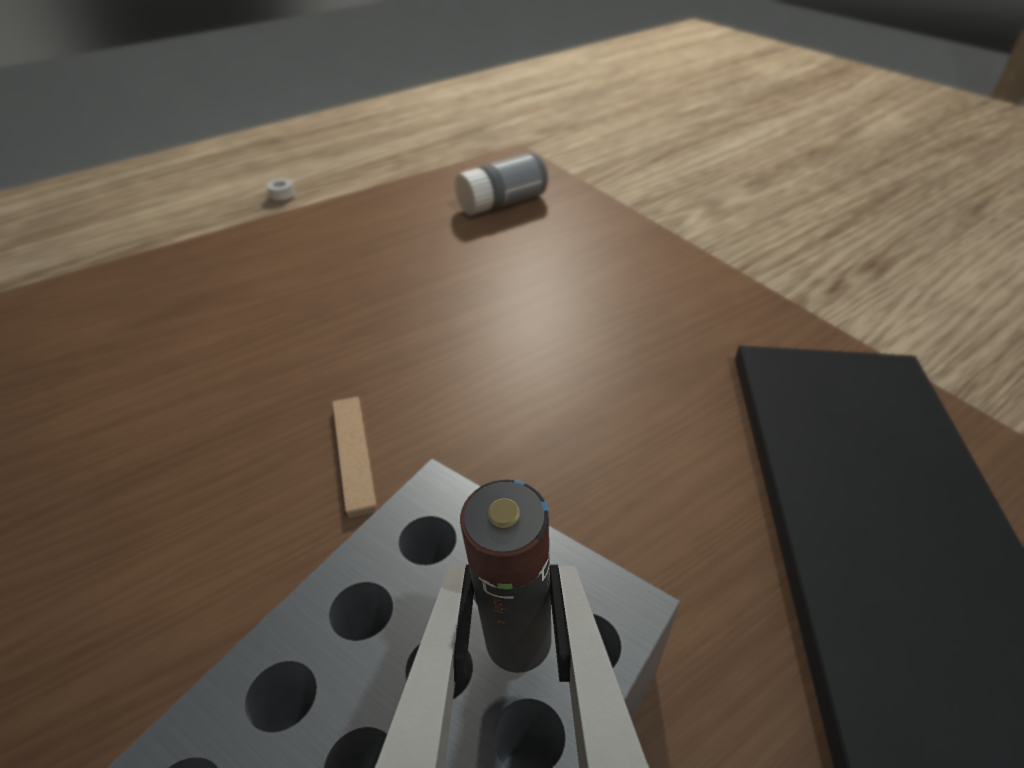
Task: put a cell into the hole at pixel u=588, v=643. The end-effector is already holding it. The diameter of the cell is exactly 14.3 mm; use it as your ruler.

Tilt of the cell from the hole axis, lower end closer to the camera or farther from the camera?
farther
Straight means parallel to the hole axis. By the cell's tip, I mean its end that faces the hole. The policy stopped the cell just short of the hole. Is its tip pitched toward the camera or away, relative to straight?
Its tip is pitched away from the camera.
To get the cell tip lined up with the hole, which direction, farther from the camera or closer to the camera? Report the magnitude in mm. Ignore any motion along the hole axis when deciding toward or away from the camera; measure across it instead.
5.2 mm farther
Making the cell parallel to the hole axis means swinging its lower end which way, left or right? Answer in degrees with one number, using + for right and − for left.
-2
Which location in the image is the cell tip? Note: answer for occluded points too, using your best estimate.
(518, 639)
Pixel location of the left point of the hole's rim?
(555, 639)
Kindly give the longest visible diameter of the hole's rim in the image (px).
68
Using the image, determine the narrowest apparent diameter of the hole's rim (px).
61
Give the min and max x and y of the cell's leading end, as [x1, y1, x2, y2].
[485, 607, 551, 673]
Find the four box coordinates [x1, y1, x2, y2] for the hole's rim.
[555, 613, 621, 676]
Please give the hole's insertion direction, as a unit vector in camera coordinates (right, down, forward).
[0.00, 0.74, 0.68]
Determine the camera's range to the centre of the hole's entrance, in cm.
16.1 cm
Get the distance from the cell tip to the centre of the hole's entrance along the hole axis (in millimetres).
8.2
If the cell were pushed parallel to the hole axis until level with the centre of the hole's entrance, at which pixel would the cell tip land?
(518, 656)
